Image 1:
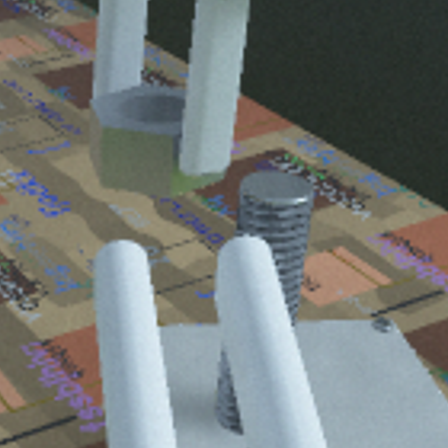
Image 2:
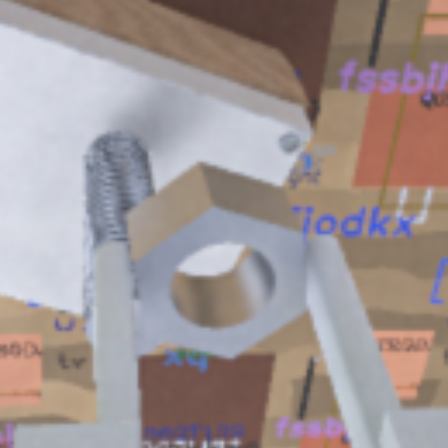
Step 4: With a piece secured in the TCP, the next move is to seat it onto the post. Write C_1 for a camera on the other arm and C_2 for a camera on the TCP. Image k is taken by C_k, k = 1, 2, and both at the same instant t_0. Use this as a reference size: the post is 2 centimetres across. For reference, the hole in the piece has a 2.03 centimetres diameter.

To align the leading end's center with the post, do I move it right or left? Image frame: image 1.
Right

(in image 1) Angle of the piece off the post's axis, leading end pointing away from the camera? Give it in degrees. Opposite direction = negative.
0
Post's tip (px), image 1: [277, 185]
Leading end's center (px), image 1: [155, 169]
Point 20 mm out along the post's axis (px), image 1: [286, 114]
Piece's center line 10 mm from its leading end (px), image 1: [156, 133]
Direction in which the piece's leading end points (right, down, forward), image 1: [0.01, 0.91, 0.42]
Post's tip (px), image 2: [127, 329]
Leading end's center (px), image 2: [208, 237]
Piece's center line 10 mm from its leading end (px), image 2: [216, 265]
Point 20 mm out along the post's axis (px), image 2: [132, 395]
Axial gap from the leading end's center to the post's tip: 2.8 mm
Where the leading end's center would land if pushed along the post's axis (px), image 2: [207, 229]
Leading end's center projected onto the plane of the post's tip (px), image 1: [155, 178]
